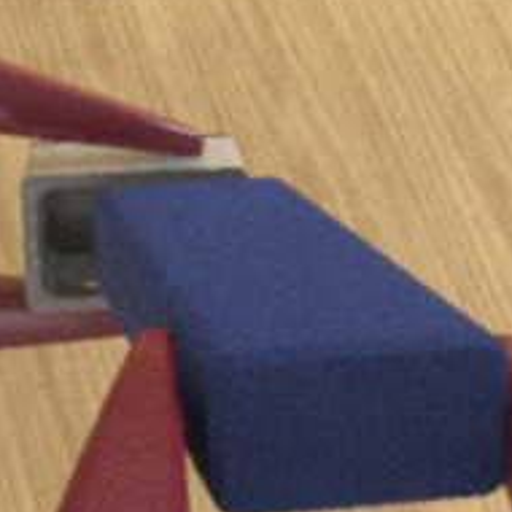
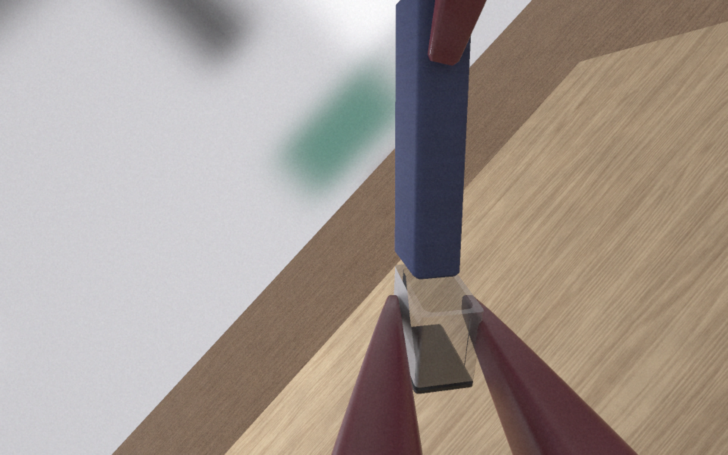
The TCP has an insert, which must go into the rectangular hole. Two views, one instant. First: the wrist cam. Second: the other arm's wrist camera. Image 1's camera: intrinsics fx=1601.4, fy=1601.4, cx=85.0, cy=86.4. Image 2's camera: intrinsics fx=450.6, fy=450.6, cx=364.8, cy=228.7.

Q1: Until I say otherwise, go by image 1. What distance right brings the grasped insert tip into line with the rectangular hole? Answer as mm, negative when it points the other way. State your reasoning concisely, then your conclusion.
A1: Leading end at [192, 234], rectangular hole at [136, 240]
Gap along the axis ≈ 5.2 mm
Pushed straight in, it lands at [191, 227]
Its miss has a component of 54.2 px right
Scale that way ≈ 5.93 px/mm
Offset = 54.2 / 5.93 = 9.1 mm
Answer: -9.1
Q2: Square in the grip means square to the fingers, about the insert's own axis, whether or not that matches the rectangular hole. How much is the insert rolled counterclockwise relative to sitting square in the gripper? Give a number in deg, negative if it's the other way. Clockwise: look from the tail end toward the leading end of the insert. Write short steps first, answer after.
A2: Across its leading end, its midline runs from [101, 240] to [282, 228]
Square in the fingers, that would run from [101, 235] to [282, 233]
So it's rolled about 3° counterclockwise
Answer: 3
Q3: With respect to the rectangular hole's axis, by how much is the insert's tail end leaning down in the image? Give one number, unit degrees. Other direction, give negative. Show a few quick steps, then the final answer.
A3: Leading end at [192, 234]
50 mm back along its center line: [261, 312]
If it were straight, that would be at [212, 317]
The difference has a component of 4.0 px up in the image
At about 7.24 px/mm, that's 4.0 / 7.24 = 0.6 mm
Its tail end leans asin(0.6 / 50) = 1° that way, so its leading end points down in the image
Answer: -1
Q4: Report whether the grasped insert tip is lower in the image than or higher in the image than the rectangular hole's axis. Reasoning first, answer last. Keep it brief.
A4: Leading end at [192, 234], rectangular hole at [136, 240]
Gap along the axis ≈ 5.2 mm
Pushed straight in, it lands at [191, 227]
Its miss has a component of 13.0 px up in the image
Scale that way ≈ 5.81 px/mm
Offset = 13.0 / 5.81 = 2.2 mm
Answer: Higher
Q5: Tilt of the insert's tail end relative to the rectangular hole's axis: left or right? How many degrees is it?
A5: Right, 8 degrees
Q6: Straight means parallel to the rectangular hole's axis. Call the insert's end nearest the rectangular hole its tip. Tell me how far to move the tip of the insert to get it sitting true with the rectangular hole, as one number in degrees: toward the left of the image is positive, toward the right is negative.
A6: -8°
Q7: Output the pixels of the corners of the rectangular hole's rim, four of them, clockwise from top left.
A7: [34, 189], [234, 181], [238, 290], [40, 298]
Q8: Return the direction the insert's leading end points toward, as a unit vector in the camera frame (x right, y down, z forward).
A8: [-0.12, -0.12, 0.99]
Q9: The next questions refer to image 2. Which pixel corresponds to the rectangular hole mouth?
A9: [435, 286]
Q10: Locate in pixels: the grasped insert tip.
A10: [425, 263]
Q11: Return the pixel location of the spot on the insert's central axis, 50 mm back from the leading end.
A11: [428, 136]
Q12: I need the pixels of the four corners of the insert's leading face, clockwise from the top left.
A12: [396, 252], [431, 249], [458, 276], [417, 279]
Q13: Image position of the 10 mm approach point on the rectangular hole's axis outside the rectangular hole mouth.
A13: [437, 263]
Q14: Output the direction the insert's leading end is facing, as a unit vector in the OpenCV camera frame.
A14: [0.02, 0.96, 0.29]
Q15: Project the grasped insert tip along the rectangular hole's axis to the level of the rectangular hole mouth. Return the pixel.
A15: [424, 274]
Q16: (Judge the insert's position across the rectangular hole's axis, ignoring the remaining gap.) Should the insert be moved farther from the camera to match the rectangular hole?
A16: No
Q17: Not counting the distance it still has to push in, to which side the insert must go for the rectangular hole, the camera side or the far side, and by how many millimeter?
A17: To the camera side, 8.0 mm.
